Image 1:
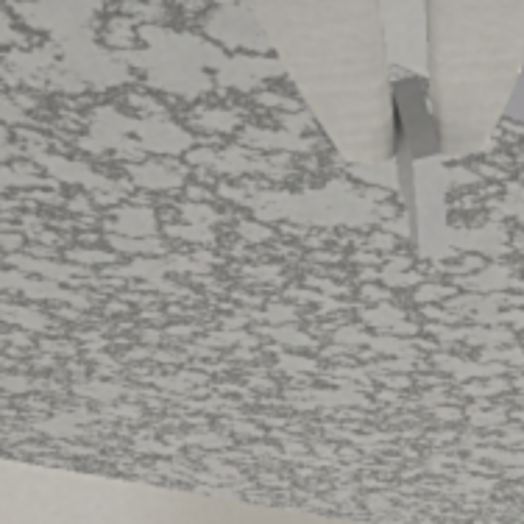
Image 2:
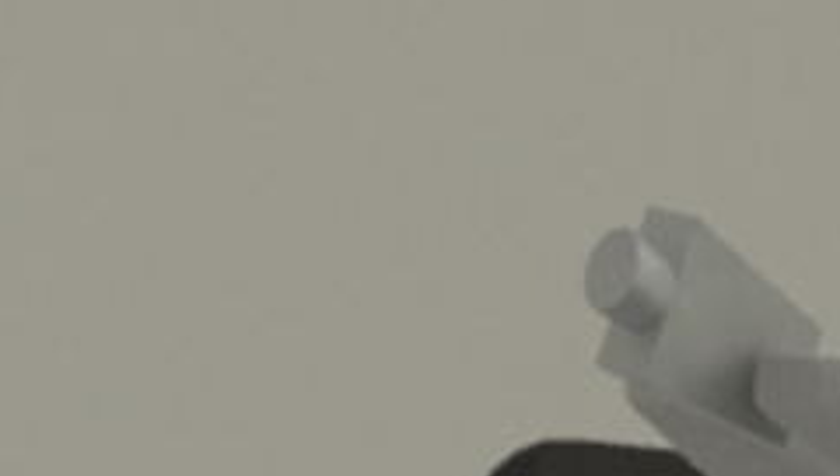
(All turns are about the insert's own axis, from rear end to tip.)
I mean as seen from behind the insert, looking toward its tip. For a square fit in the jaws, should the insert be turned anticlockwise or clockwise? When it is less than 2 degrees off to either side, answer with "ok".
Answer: clockwise
